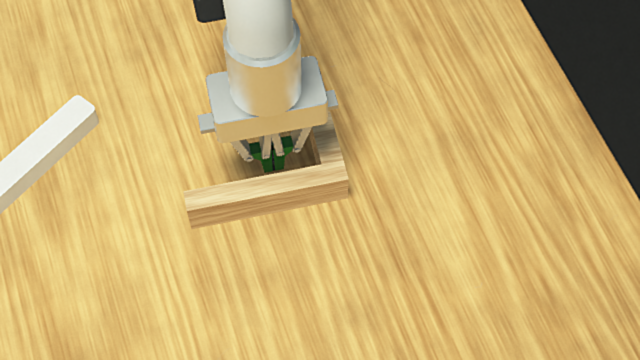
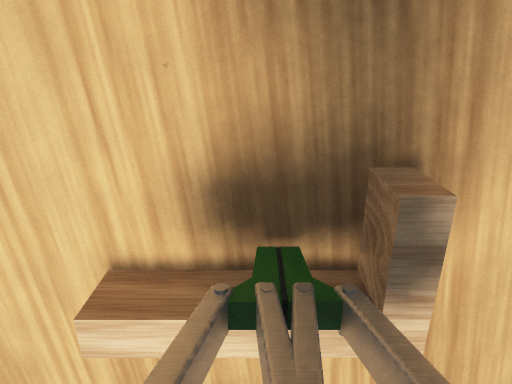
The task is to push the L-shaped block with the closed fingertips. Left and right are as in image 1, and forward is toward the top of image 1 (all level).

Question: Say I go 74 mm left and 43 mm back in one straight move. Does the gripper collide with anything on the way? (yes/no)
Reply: yes
